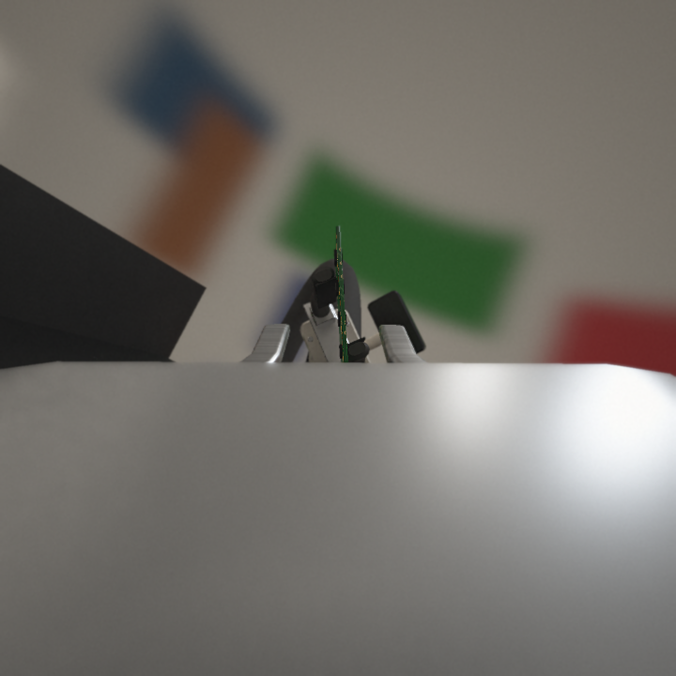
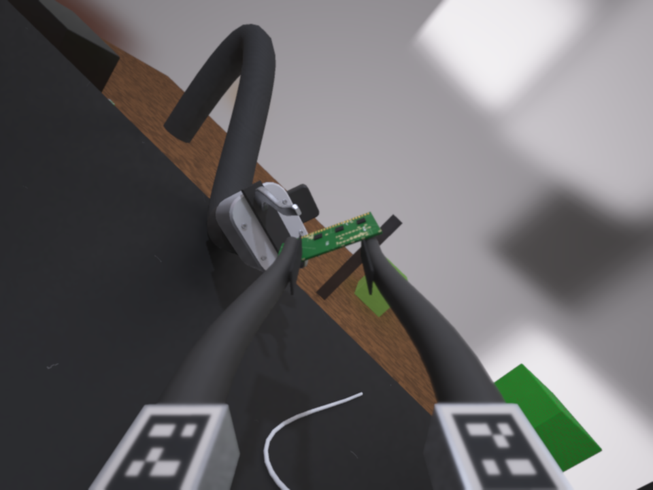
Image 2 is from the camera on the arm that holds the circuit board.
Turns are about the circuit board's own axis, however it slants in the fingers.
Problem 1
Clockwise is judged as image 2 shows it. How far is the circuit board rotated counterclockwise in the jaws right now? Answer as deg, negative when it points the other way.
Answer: 21
